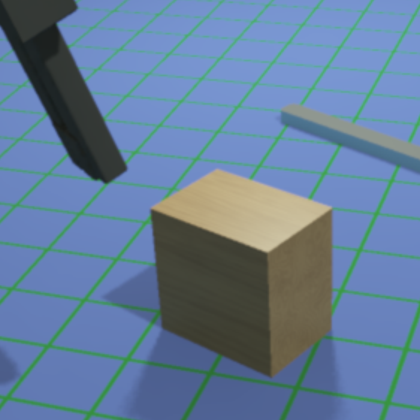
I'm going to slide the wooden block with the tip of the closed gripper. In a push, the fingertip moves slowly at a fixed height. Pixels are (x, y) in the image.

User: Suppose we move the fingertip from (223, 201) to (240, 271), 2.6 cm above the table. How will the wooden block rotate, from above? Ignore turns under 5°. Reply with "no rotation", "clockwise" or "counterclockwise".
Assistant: counterclockwise
